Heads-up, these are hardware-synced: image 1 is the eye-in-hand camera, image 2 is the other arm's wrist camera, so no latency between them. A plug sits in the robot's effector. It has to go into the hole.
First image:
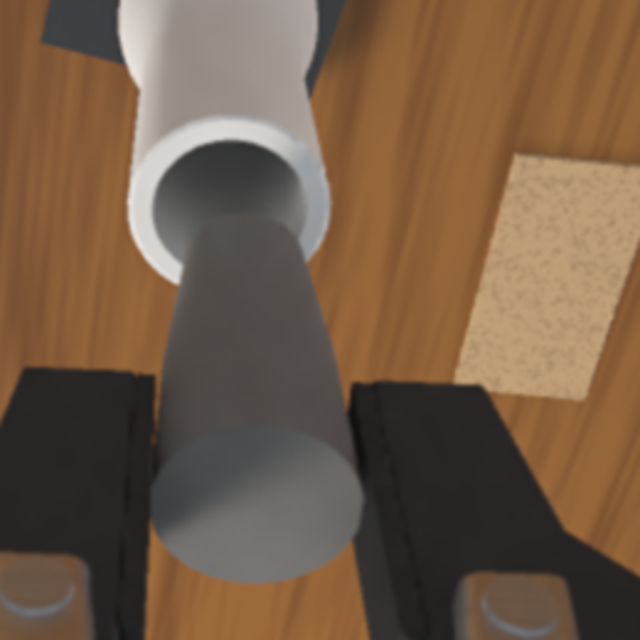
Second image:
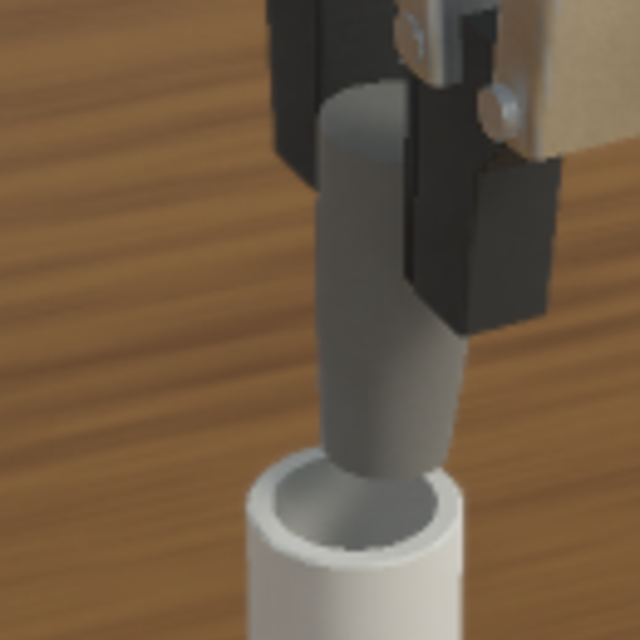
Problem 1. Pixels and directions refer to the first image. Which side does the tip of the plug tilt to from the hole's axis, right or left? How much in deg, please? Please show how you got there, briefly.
Tip at (244, 266)
30 mm back along its center line: (253, 464)
If it were straight, that would be at (258, 449)
The difference has a component of 5.5 px left
At about 12.56 px/mm, that's 5.5 / 12.56 = 0.4 mm
Its back end leans asin(0.4 / 30) = 1° that way, so its tip points right
=> Right, 1°
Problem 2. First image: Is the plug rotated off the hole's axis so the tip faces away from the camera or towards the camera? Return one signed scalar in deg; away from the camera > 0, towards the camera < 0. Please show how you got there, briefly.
If it were straight, the plug would be seen about 29° from end-on
It's seen about 32° from end-on
Its back end leans 32 - 29 = 3° away from the camera, so its tip points towards the camera
=> -3
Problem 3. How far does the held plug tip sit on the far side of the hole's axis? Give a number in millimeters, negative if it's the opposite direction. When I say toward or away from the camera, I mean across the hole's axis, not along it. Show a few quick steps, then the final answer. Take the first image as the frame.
The first image: tip at (244, 266), hole at (229, 211)
The second image: tip at (384, 445), hole at (355, 501)
Let g be the gap along the axis, d the offset away from the first image's camera, and s the offset to the right in the first image
s ≈ 1.1 mm
In the first image it looks 5.6 mm out along the axis: 0.45 g + 0.89 d - 0.01 s = 5.6
In the second image it looks 5.3 mm out along the axis: 0.82 g + 0.32 d + 0.47 s = 5.3
Solving: g = 4.2 mm, d = 4.2 mm
=> +4.2
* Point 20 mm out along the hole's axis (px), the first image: (235, 312)
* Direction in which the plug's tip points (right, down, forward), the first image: [0.04, -0.55, 0.84]
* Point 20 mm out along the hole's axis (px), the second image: (356, 322)
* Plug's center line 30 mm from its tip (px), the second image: (403, 170)
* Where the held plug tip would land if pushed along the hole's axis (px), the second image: (384, 481)
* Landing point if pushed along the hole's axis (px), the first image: (242, 246)
